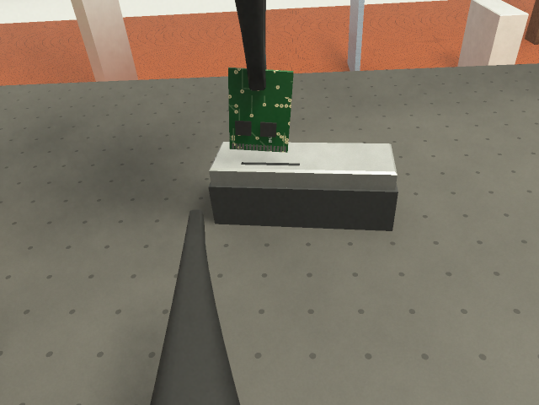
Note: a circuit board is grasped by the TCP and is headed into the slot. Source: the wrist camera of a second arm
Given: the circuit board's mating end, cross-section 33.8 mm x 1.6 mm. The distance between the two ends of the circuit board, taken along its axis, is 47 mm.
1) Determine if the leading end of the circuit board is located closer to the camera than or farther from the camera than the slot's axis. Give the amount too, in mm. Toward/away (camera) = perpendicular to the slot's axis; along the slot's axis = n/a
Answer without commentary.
farther, 0.7 mm

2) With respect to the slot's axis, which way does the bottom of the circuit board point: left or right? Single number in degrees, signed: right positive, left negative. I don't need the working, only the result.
-6

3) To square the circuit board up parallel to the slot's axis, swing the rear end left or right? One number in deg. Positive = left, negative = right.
6

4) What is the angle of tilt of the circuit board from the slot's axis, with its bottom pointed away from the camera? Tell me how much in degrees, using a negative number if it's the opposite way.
1

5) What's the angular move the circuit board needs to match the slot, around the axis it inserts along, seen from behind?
5 degrees clockwise

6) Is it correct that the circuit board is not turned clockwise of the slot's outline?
Yes

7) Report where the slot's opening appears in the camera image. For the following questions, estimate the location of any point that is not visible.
[270, 163]

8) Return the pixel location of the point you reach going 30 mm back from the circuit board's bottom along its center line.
[260, 101]

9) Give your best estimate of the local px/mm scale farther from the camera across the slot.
0.9

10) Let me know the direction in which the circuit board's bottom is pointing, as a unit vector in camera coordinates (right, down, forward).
[-0.04, 0.81, 0.59]

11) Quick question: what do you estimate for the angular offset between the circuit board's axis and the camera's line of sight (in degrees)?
60°

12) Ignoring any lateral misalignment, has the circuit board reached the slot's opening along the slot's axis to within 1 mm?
no

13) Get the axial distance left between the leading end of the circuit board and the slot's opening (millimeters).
9.3 mm

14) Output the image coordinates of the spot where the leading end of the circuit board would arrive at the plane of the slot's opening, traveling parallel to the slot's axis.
[259, 164]

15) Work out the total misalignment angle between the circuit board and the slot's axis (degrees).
6°
